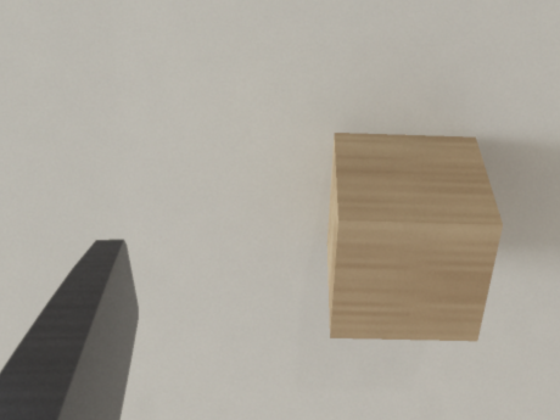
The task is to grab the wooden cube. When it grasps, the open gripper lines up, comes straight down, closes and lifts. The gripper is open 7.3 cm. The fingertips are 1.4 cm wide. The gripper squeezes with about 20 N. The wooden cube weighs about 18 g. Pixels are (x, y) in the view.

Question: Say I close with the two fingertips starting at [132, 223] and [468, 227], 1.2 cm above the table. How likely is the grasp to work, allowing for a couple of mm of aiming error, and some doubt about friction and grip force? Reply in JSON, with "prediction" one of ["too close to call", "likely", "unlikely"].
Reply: {"prediction": "too close to call"}
